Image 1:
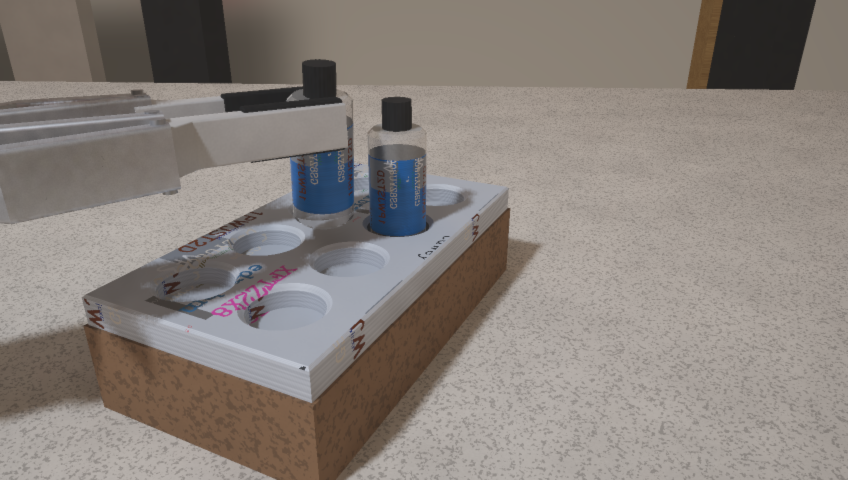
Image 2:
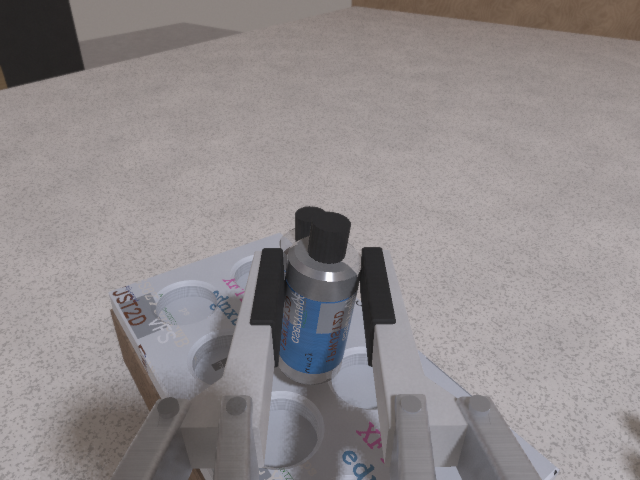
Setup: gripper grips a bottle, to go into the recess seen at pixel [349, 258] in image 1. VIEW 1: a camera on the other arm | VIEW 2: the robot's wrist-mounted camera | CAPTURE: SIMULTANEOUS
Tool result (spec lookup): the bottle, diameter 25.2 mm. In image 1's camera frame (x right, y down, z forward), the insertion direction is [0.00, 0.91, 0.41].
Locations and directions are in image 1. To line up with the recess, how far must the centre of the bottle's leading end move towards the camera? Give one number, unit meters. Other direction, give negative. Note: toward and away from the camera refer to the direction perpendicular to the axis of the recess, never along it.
0.022
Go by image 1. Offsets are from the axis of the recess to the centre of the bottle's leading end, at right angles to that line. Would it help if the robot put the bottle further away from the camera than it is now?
No
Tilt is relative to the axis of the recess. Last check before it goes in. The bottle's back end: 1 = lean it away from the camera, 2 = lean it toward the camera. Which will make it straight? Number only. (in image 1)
1
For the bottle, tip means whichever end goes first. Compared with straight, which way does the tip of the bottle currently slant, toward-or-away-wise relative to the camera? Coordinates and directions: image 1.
Away from the camera
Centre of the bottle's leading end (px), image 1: (324, 217)
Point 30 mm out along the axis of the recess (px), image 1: (345, 187)
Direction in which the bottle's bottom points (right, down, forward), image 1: [-0.04, 0.88, 0.48]
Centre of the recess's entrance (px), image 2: (366, 376)
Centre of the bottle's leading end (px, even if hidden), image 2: (308, 362)
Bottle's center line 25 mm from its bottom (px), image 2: (316, 314)
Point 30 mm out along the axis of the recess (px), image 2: (373, 321)
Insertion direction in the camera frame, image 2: [-0.04, 0.83, 0.55]
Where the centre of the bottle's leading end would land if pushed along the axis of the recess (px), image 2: (308, 378)
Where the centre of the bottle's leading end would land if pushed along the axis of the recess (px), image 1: (325, 237)
